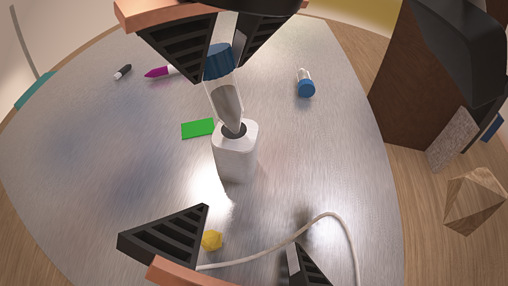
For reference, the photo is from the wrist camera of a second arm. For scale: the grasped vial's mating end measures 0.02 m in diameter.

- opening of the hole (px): [233, 129]
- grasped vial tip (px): [236, 131]
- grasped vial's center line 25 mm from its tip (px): [227, 104]
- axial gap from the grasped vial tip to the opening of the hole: 2 mm
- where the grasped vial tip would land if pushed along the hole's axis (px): [236, 133]
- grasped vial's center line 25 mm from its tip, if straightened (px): [235, 105]

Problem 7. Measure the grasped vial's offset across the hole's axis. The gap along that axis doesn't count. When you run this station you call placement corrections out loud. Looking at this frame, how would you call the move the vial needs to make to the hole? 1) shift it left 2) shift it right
1

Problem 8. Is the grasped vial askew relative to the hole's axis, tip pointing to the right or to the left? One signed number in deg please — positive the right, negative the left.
12

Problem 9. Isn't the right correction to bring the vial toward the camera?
No

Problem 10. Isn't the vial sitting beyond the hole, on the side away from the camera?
No

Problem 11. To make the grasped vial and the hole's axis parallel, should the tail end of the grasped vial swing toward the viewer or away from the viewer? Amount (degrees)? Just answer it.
6° toward

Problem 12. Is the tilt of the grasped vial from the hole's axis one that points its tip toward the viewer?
yes
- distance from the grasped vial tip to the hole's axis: 5 mm
